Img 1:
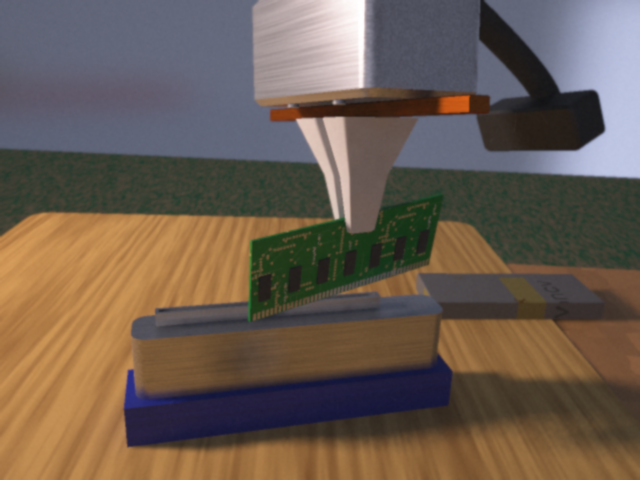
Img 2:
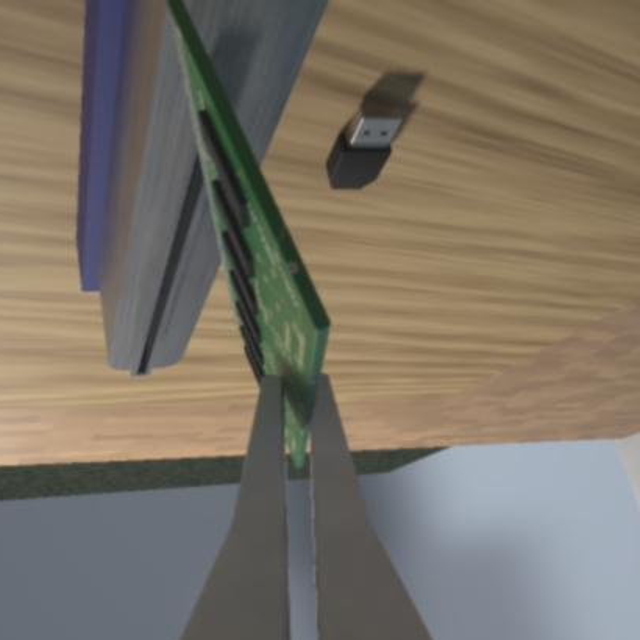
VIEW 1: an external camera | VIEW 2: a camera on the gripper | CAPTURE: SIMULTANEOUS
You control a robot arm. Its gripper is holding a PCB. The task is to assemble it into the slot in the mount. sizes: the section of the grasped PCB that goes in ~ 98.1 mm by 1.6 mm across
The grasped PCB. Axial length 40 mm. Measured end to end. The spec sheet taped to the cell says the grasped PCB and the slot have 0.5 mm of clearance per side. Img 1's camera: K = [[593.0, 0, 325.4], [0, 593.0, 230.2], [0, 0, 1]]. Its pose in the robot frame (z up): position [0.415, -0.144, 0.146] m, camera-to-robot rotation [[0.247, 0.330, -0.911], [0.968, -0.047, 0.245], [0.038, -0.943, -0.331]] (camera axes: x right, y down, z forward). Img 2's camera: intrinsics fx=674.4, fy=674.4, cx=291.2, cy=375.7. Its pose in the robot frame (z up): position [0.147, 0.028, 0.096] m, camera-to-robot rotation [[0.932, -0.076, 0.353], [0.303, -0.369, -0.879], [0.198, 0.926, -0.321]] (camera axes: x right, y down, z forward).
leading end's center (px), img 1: x=346, y=290
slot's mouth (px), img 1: x=272, y=302
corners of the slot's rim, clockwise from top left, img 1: x=162, y=309, x=371, y=293, x=373, y=295, x=162, y=311
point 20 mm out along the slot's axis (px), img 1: x=272, y=261
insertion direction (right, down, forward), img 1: [-0.04, 0.94, 0.33]
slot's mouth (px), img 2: x=165, y=290
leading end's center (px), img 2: x=217, y=222
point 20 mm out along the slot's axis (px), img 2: x=178, y=374
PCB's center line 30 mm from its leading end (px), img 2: x=284, y=374
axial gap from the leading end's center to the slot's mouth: 5.0 mm
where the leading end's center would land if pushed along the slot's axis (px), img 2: x=213, y=198
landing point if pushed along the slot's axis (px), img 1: x=345, y=300
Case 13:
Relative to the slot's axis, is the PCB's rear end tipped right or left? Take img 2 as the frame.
right
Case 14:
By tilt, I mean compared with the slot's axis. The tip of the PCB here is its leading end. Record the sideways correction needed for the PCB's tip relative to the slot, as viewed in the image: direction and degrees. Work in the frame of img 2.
Right, 12°
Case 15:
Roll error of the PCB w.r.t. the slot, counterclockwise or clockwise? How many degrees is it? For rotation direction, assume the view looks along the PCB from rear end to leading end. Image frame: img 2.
counterclockwise, 19 deg
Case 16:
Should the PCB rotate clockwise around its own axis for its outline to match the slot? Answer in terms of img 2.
yes
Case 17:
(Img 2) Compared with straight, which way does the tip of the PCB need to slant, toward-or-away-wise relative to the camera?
Away from the camera
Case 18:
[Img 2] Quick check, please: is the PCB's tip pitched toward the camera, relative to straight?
Yes
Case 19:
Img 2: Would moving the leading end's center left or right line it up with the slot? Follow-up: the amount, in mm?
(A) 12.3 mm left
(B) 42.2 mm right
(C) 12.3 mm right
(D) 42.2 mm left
A
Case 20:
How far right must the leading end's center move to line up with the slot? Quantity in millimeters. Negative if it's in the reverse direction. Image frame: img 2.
-12.3
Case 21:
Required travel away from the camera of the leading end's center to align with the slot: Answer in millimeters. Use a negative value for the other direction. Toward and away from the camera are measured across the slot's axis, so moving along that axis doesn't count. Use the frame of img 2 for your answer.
31.5
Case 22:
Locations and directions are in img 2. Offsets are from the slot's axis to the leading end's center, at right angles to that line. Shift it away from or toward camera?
Away
